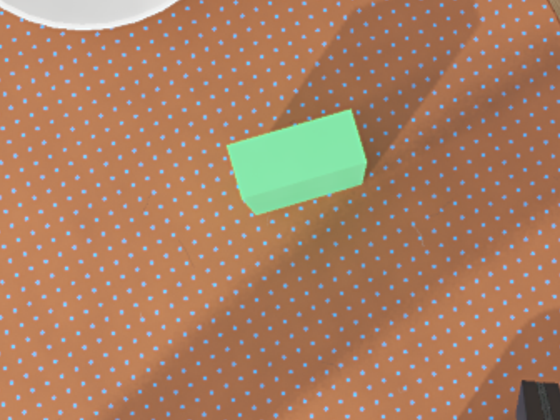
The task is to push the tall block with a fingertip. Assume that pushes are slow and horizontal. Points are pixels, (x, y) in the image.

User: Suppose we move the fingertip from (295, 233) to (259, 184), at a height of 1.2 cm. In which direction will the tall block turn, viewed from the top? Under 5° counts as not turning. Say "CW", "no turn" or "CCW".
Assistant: CW
